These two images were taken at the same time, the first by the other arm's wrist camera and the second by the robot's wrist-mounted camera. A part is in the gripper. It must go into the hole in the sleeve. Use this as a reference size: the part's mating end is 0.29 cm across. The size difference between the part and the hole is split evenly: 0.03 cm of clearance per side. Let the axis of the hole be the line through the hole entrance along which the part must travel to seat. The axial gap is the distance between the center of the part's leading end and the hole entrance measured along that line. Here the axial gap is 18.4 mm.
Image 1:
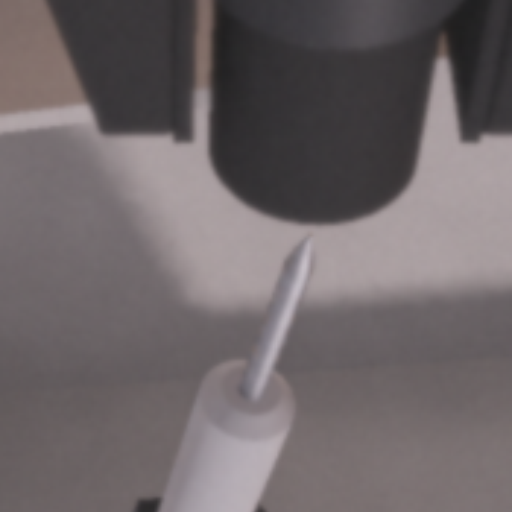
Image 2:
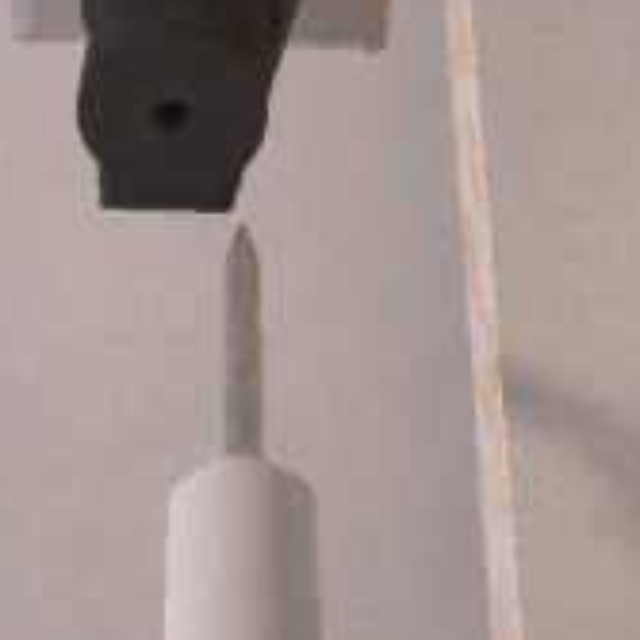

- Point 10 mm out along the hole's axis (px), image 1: [303, 228]
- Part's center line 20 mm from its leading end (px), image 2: [243, 417]
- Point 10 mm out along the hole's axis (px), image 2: [165, 179]
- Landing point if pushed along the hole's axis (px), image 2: [246, 103]
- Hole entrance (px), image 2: [171, 116]
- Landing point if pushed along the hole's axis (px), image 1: [327, 89]
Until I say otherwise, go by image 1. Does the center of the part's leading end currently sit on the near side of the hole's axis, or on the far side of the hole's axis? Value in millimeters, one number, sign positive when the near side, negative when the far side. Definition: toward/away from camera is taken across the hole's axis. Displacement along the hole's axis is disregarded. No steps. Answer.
-6.9
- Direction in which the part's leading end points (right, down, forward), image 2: [0.00, -0.68, 0.73]
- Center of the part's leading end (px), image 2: [242, 223]
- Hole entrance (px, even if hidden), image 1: [312, 147]
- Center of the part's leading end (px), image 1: [310, 234]
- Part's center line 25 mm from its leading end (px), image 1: [253, 384]
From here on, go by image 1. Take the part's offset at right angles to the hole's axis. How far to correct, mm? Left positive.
0.7 mm
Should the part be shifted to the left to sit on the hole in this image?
Yes
